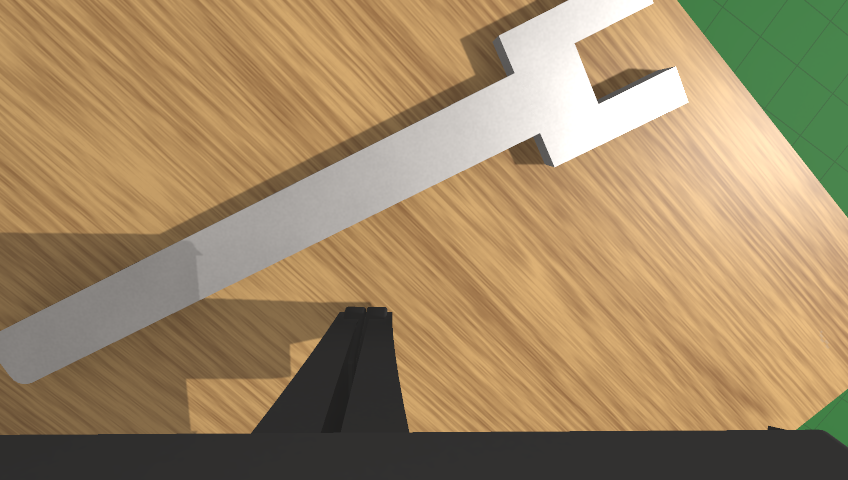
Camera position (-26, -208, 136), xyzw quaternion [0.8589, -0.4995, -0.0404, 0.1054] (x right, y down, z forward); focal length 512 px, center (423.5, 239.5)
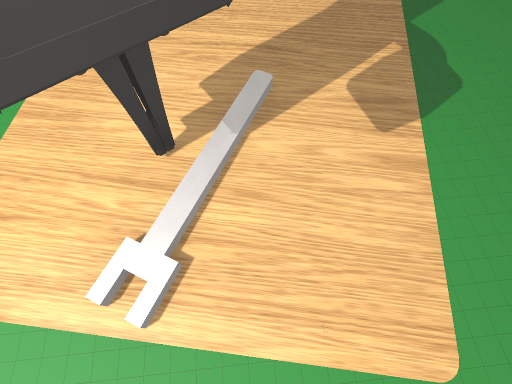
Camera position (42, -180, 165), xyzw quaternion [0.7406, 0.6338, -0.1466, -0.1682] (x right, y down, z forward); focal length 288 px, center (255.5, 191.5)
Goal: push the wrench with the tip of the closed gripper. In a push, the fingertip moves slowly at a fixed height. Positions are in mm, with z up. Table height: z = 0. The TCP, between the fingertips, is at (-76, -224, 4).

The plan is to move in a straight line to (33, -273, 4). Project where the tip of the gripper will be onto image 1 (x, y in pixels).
(751, 49)

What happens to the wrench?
It slides along with almost no turn.
